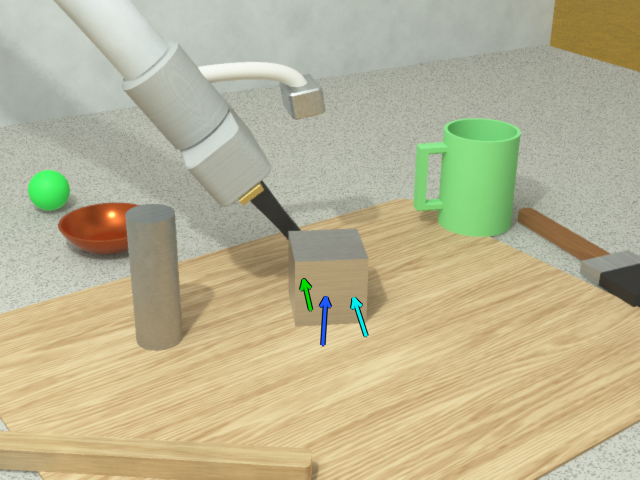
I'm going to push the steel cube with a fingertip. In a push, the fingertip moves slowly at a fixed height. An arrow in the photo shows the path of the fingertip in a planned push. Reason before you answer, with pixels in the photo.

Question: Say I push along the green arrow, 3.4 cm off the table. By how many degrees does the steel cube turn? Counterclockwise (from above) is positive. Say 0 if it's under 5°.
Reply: Center of mass: (326, 276)
Path: (310, 309) to (303, 280)
Looking along the push, its line passes 2.1 cm left of the center of mass.
Pushing on the left turns it clockwise.
Answer: -21
